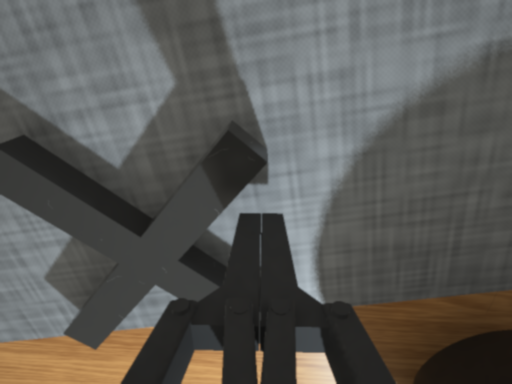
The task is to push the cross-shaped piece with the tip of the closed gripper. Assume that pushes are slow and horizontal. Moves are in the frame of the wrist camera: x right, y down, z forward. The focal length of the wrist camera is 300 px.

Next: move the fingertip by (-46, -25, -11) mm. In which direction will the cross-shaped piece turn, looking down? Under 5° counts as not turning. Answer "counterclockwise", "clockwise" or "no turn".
counterclockwise
